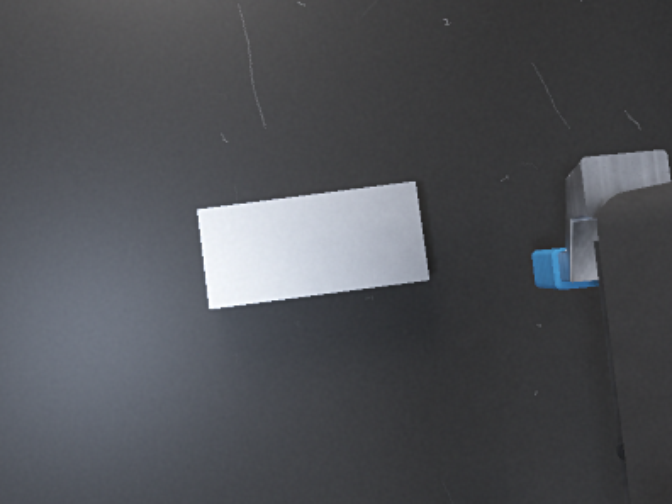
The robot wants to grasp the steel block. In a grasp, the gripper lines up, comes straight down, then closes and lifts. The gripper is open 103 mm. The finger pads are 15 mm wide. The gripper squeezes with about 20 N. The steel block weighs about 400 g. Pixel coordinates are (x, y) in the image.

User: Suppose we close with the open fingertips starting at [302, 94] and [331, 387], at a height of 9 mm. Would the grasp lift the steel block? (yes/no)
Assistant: yes
